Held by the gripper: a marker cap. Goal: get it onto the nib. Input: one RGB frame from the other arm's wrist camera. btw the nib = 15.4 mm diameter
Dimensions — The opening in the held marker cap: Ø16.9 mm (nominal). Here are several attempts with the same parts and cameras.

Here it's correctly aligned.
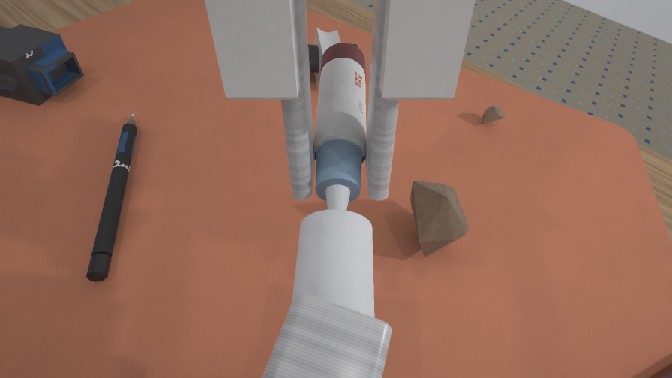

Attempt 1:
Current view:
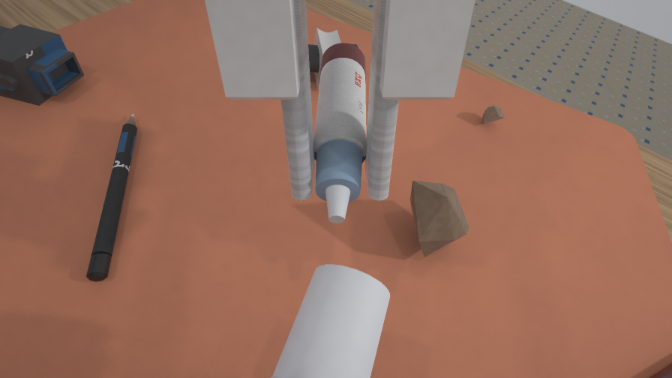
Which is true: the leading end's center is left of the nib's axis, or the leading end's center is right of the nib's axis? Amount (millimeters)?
right, 5 mm

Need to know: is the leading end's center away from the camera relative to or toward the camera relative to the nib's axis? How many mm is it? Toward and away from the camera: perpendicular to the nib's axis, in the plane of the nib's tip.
away, 1 mm

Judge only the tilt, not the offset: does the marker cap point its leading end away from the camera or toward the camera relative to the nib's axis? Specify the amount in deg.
away, 2 degrees

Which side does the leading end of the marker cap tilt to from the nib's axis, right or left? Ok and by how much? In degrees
right, 17 degrees

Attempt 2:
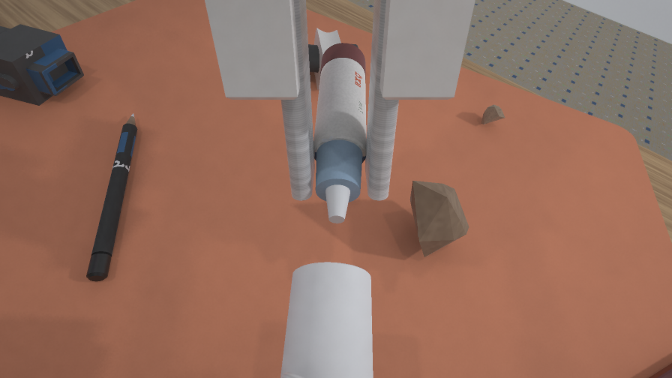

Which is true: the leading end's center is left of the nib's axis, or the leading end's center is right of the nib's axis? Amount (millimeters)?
left, 1 mm

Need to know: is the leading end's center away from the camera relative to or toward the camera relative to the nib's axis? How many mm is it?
0 mm

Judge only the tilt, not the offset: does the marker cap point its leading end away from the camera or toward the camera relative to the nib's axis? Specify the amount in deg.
0 degrees

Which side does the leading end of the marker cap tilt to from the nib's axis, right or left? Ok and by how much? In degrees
0 degrees

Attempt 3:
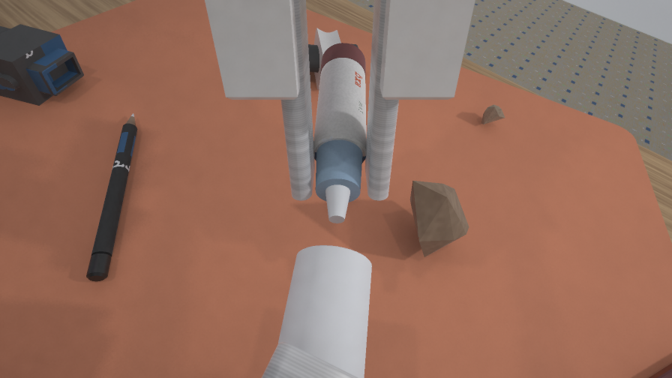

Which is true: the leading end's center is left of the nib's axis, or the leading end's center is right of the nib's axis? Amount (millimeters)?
0 mm

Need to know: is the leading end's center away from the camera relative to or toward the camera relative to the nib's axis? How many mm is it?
0 mm

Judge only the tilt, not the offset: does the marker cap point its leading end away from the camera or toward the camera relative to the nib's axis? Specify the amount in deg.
0 degrees

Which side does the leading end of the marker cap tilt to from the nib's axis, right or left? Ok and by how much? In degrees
right, 5 degrees

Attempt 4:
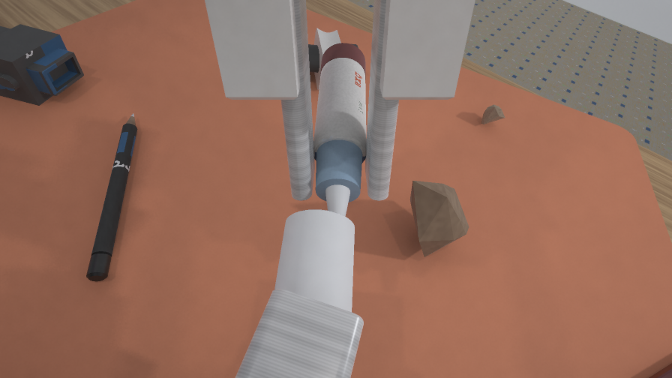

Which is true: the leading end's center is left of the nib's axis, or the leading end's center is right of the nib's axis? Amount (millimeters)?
left, 5 mm

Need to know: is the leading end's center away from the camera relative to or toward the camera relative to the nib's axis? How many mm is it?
away, 3 mm

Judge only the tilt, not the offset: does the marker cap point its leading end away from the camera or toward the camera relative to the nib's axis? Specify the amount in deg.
toward, 2 degrees

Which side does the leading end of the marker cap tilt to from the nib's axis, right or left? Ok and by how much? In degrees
right, 1 degree

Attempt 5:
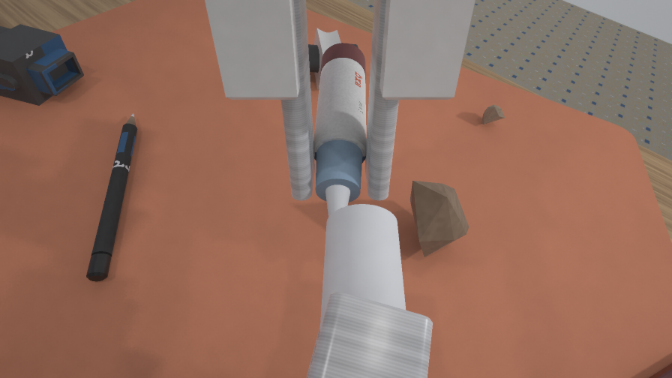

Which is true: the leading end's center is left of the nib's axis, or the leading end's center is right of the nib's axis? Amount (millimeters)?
right, 7 mm

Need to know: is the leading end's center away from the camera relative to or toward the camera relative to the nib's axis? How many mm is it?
away, 1 mm

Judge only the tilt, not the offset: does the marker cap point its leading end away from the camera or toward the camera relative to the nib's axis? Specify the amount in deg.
away, 4 degrees

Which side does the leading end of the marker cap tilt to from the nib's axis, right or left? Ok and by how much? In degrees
0 degrees

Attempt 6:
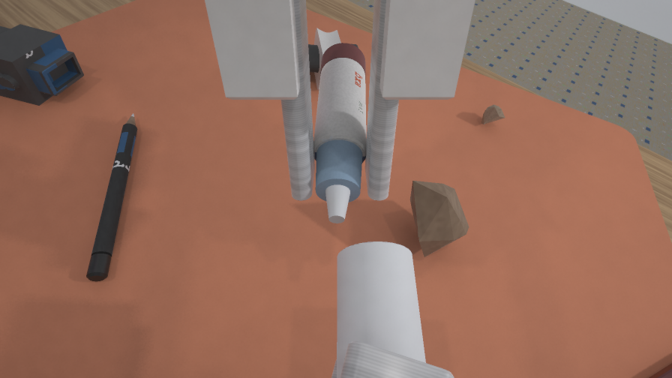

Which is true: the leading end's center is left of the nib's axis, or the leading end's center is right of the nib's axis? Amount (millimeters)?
right, 11 mm

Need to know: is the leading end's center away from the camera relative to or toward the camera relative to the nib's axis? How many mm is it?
away, 2 mm

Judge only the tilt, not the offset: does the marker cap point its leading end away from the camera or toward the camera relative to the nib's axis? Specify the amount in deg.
toward, 1 degree

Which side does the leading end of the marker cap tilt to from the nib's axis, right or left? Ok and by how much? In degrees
left, 2 degrees

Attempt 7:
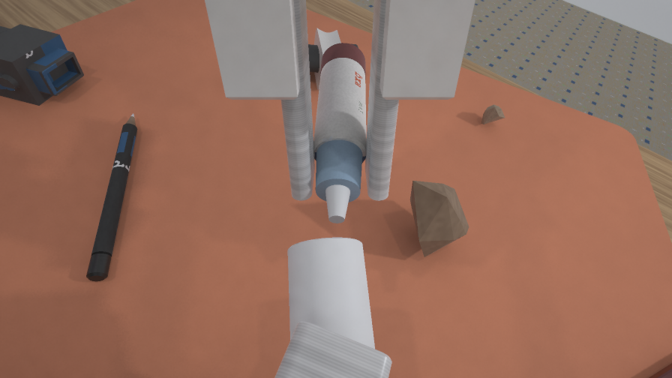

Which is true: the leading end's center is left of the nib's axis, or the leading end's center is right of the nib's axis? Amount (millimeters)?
left, 3 mm

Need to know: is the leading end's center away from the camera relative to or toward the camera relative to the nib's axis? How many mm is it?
0 mm

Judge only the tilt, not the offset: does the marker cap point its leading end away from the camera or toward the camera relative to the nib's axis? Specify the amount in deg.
toward, 11 degrees

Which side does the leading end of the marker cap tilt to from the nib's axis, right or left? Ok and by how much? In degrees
left, 8 degrees
